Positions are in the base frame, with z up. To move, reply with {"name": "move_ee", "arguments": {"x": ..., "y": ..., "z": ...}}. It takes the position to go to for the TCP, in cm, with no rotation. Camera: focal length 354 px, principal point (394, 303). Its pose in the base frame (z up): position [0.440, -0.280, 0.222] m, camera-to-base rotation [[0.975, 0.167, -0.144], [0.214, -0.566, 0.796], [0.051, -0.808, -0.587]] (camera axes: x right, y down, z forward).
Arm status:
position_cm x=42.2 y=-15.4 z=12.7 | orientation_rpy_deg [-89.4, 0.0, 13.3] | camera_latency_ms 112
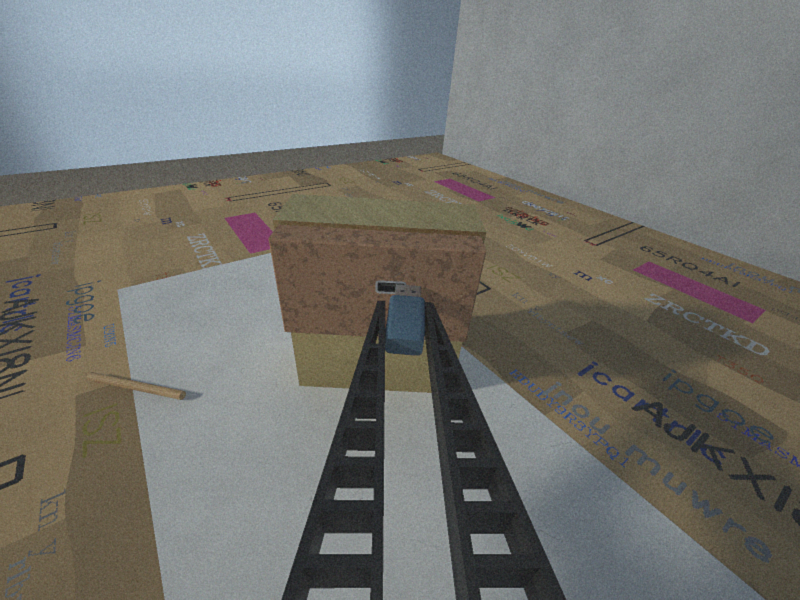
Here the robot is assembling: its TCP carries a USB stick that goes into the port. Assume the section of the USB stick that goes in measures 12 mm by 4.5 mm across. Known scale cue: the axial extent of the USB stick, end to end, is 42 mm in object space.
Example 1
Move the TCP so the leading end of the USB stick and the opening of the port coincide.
{"name": "move_ee", "arguments": {"x": 41.4, "y": -15.5, "z": 12.7}}

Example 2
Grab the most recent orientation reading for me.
[-89.4, 0.0, 13.3]
